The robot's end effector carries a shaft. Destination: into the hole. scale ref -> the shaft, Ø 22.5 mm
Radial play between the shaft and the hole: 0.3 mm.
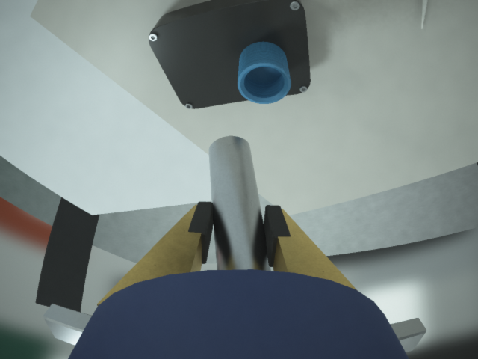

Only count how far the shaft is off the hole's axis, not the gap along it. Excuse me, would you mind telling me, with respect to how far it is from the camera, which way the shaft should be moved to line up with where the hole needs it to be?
Nearer the camera
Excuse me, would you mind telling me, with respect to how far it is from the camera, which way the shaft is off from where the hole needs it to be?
Too far from the camera
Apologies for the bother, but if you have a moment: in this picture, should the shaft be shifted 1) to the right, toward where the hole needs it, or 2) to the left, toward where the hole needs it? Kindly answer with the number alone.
1
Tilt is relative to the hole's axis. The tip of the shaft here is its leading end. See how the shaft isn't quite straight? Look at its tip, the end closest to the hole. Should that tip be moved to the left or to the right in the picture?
Right
